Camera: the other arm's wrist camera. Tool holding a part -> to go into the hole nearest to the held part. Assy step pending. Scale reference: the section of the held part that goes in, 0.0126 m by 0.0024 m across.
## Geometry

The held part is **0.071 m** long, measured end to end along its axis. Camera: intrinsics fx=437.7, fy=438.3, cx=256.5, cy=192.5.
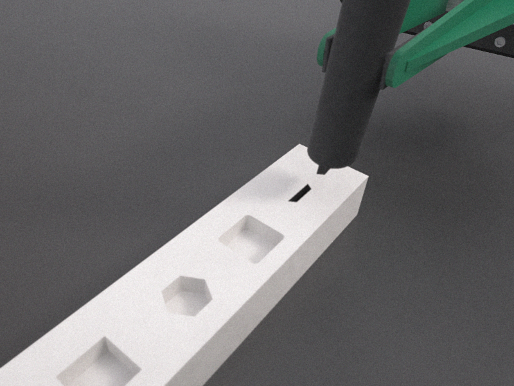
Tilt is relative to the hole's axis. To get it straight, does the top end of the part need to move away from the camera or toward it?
Away

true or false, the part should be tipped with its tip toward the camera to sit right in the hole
true

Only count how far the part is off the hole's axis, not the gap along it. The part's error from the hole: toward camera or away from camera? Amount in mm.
Away from camera, 5 mm.

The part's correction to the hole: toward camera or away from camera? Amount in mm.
Toward camera, 5 mm.

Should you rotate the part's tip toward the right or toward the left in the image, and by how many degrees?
Toward the right, 3.0°

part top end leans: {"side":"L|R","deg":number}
{"side":"R","deg":3.0}

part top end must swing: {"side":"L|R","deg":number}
{"side":"L","deg":3.0}

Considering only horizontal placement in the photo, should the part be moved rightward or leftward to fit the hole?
It should be moved leftward.
